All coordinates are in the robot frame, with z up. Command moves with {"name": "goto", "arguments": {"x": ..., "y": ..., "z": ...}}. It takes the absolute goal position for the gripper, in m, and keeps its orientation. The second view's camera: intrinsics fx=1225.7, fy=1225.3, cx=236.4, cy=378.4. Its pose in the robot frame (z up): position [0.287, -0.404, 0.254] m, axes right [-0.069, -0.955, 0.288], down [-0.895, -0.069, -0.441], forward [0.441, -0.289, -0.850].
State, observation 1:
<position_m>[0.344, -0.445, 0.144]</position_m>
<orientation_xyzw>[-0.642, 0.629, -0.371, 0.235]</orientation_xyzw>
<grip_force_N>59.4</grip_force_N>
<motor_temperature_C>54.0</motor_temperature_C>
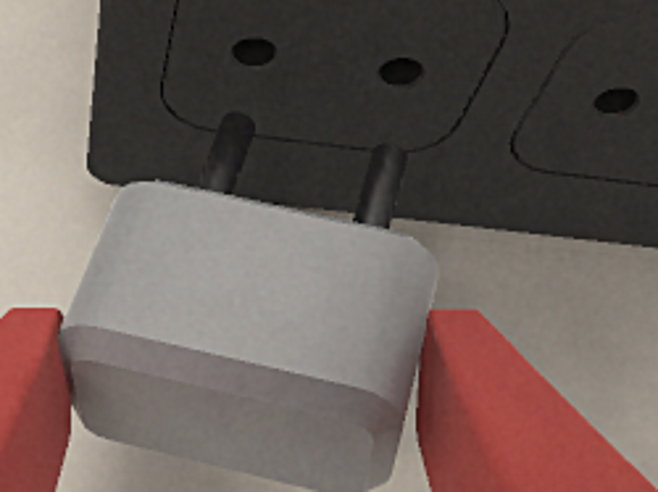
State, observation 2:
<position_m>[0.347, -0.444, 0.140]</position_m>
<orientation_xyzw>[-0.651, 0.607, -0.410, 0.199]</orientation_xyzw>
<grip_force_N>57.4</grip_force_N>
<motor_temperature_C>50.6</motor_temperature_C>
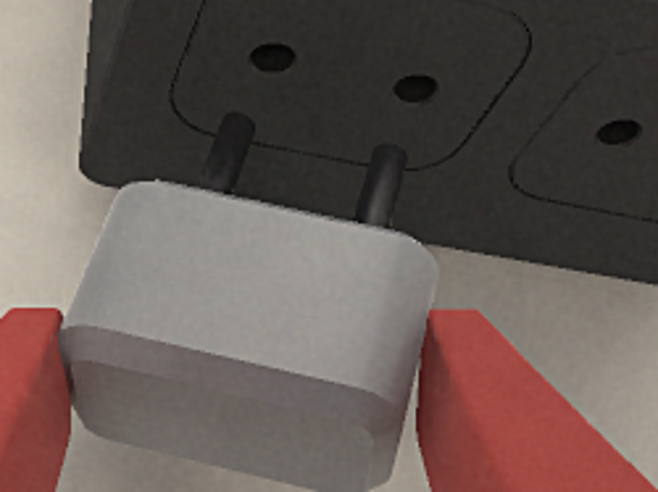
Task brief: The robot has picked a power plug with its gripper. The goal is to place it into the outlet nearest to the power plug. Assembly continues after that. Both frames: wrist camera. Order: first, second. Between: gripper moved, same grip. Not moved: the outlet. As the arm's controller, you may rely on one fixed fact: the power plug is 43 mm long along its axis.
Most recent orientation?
[-0.651, 0.607, -0.410, 0.199]

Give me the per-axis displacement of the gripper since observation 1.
[0.003, 0.001, -0.004]

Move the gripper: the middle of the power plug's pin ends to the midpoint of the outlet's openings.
{"name": "goto", "arguments": {"x": 0.355, "y": -0.448, "z": 0.143}}
